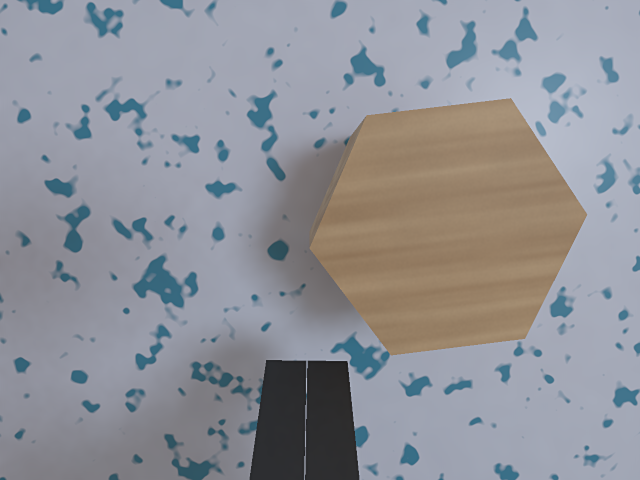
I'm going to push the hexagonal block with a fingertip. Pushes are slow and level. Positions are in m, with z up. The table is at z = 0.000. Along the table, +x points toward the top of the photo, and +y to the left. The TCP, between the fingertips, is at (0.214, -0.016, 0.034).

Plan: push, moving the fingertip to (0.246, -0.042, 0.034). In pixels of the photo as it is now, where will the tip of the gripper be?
(412, 262)

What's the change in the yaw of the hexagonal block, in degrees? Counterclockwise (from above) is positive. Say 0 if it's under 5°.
0
